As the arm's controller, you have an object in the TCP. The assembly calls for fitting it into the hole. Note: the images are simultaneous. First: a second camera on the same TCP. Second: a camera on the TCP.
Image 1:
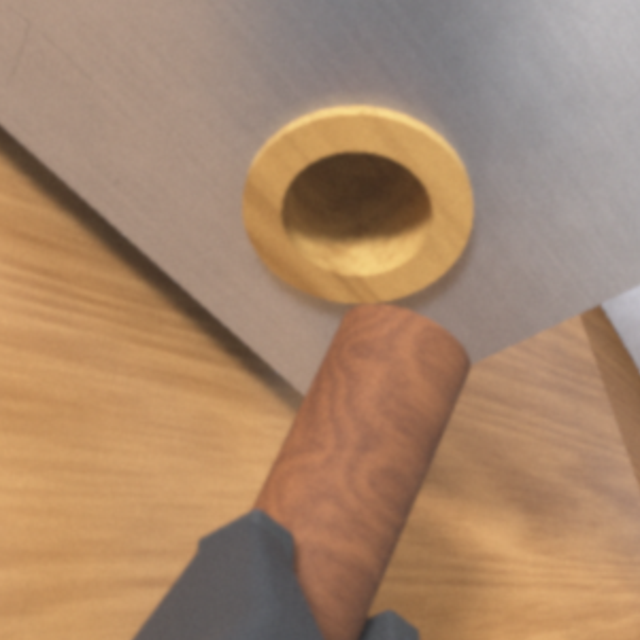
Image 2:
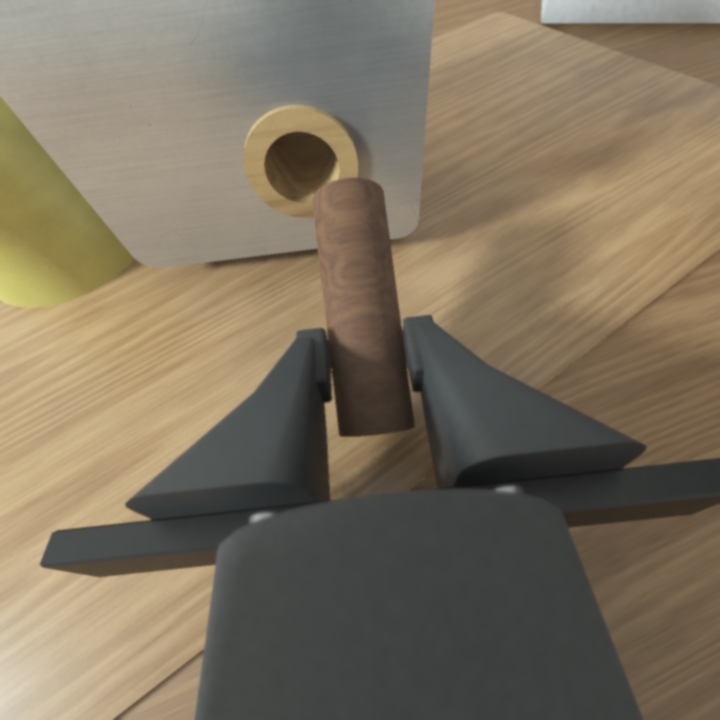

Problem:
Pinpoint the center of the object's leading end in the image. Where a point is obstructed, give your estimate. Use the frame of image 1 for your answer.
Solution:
[405, 346]

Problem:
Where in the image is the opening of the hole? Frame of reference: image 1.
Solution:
[356, 216]

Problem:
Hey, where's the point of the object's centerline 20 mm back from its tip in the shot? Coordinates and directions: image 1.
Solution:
[353, 463]

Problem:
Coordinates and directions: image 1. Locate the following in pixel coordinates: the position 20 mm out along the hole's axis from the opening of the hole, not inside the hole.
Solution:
[349, 308]

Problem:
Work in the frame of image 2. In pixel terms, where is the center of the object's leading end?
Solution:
[348, 199]

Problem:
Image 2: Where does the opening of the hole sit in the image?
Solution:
[302, 170]

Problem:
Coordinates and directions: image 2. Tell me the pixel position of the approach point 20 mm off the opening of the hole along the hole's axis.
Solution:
[303, 213]

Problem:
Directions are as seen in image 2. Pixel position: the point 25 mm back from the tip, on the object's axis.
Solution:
[359, 285]

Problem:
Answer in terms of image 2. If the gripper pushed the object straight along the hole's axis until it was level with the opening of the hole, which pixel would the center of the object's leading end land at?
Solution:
[344, 164]

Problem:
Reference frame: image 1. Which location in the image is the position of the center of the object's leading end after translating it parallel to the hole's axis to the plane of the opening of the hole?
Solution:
[407, 271]

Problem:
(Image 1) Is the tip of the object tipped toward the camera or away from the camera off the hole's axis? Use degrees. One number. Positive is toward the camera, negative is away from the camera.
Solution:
16

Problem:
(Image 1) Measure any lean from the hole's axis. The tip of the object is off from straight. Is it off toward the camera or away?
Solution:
toward

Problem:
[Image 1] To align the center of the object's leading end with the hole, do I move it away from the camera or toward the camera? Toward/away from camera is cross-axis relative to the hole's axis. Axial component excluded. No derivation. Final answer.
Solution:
toward

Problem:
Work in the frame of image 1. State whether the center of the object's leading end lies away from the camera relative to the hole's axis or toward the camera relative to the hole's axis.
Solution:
away

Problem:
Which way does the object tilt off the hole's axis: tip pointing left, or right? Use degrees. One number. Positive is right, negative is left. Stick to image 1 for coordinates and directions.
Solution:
19

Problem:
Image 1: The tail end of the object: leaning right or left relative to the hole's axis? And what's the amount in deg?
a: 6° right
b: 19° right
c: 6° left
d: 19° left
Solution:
d
